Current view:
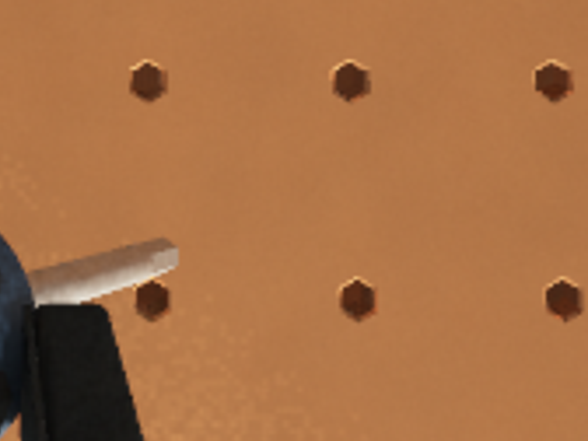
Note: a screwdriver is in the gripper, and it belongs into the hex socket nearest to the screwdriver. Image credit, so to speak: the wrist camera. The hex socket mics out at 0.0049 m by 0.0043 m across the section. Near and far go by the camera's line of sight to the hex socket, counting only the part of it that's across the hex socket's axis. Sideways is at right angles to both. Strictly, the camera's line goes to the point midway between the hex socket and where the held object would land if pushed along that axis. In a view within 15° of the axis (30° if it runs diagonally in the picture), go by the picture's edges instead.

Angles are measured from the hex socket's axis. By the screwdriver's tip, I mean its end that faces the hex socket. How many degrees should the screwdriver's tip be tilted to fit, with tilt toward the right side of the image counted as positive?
-20.0°

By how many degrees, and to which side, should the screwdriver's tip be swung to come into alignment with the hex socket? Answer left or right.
20.0 degrees, left

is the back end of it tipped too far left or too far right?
left

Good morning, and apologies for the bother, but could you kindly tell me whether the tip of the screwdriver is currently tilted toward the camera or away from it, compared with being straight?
Away

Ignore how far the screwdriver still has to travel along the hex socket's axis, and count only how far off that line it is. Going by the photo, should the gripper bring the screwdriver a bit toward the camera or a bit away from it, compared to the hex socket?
A bit away from the camera, 7.6 mm.

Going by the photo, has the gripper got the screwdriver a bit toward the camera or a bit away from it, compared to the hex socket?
A bit toward the camera, 7.6 mm.
